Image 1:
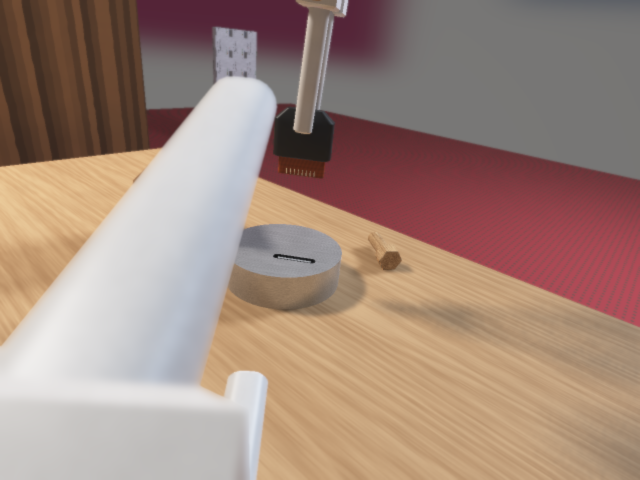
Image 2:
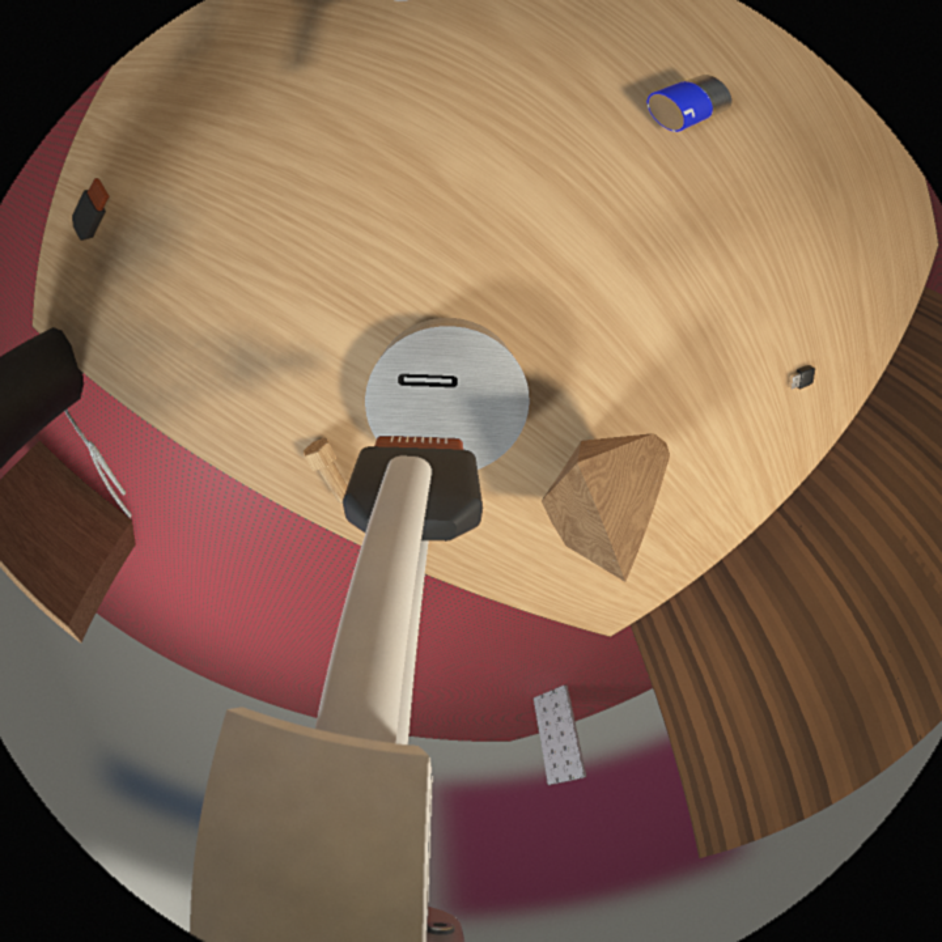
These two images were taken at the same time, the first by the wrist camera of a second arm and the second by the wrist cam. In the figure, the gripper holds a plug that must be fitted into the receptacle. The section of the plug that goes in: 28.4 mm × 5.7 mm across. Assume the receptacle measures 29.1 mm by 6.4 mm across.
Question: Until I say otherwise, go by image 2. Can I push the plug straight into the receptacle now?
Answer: Yes. It's lined up and straight, so guide it straight in.
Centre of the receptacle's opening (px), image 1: [294, 258]
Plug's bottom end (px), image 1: [300, 174]
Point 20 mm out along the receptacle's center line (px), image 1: [296, 231]
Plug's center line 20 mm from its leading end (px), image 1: [303, 142]
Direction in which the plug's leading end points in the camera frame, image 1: [-0.09, 0.90, 0.43]
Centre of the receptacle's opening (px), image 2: [427, 380]
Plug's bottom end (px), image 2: [419, 443]
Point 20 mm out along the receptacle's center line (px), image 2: [425, 396]
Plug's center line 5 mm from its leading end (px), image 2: [418, 452]
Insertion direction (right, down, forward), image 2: [-0.07, -0.58, 0.81]
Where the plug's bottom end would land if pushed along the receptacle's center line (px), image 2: [427, 380]
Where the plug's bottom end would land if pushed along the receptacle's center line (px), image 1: [294, 258]

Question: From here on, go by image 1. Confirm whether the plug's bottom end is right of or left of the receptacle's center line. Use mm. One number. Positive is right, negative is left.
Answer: 0.3
